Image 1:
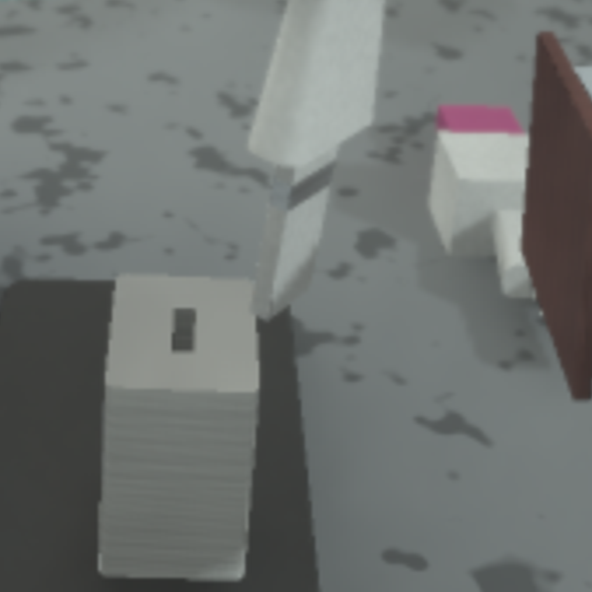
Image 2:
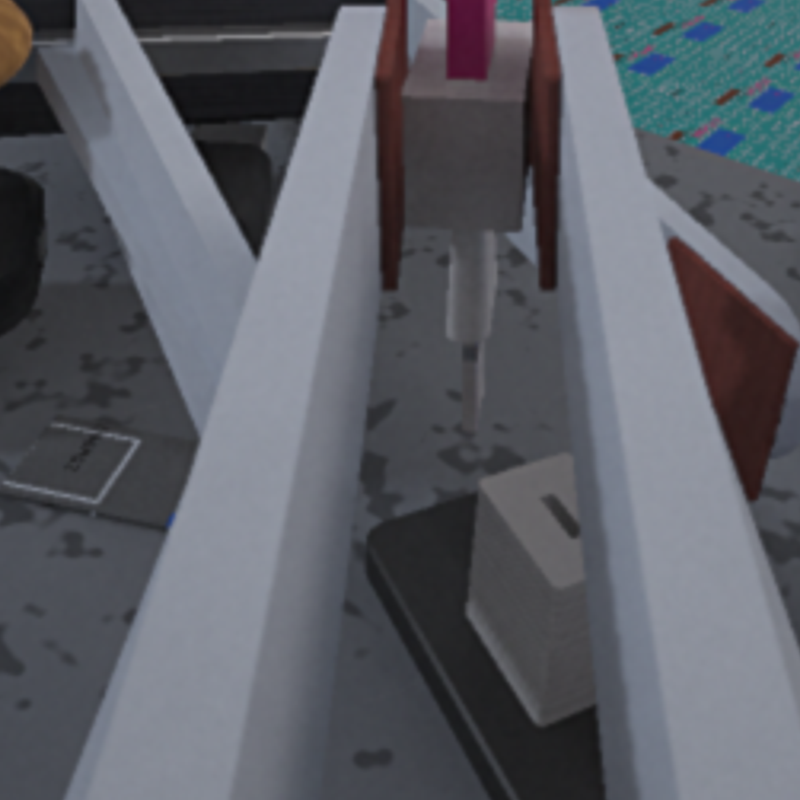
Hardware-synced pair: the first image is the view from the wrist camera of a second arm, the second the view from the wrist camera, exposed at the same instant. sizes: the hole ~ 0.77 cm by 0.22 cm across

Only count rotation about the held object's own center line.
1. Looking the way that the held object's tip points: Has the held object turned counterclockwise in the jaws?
No
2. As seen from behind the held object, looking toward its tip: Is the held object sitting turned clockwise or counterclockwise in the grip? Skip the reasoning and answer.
Clockwise
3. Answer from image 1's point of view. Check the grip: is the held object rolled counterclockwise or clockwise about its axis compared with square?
Clockwise
